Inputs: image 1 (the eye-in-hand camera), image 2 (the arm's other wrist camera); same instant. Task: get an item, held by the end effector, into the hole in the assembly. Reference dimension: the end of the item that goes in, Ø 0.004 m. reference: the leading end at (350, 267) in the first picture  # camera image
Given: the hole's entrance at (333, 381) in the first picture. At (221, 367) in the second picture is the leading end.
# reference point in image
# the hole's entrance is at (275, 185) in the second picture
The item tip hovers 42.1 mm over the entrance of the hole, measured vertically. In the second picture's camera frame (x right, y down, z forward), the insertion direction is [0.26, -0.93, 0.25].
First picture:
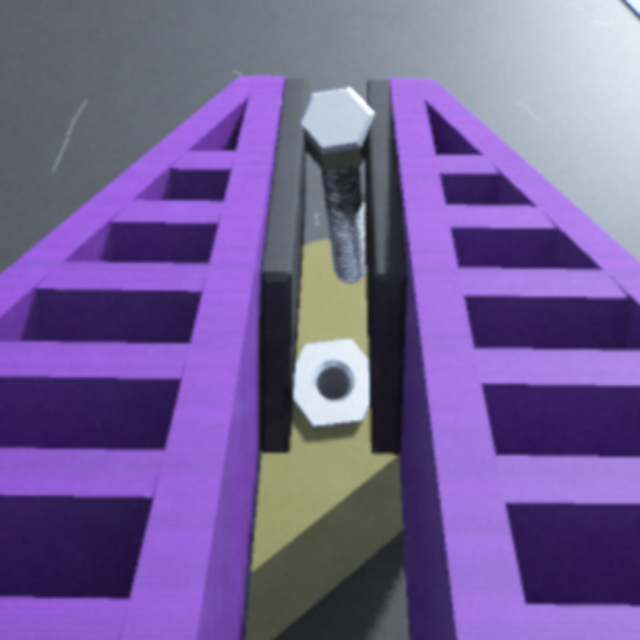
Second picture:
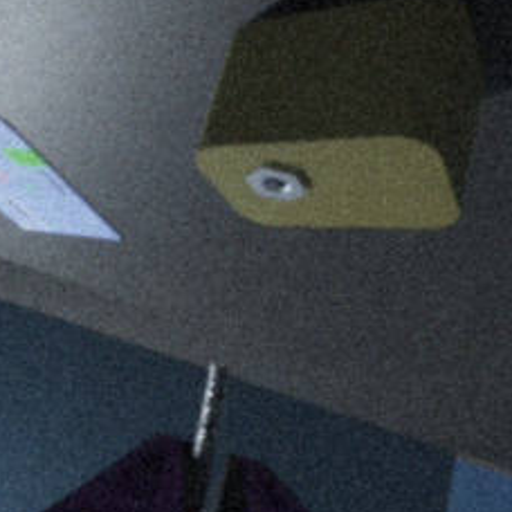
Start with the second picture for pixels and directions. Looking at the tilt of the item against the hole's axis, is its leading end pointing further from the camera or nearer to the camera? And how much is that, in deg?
further, 7°
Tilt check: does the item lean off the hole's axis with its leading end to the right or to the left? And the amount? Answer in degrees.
left, 4°
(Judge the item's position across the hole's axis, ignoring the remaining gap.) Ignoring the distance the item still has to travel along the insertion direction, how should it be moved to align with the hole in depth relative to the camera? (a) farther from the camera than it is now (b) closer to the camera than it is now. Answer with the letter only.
a
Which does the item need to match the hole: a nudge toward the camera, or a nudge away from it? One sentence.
It needs a nudge away from the camera.
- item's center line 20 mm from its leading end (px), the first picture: (342, 185)
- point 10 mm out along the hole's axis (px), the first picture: (333, 346)
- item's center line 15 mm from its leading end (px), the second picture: (206, 446)
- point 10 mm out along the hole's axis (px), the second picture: (263, 227)
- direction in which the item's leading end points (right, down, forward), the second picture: [0.19, -0.91, 0.37]
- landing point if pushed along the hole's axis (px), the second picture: (275, 167)
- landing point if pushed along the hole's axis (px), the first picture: (344, 432)
